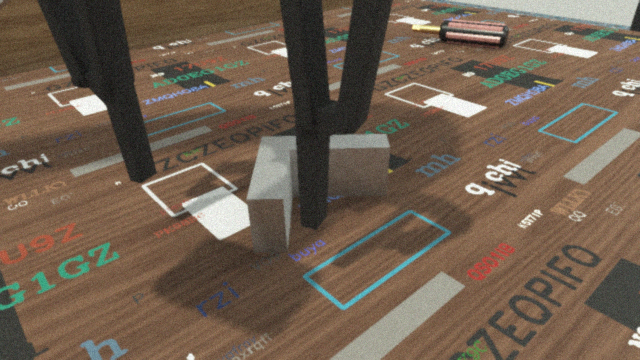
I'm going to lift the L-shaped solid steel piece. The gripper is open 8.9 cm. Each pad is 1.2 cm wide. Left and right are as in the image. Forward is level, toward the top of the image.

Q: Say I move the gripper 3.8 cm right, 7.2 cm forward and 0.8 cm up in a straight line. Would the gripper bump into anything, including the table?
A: No
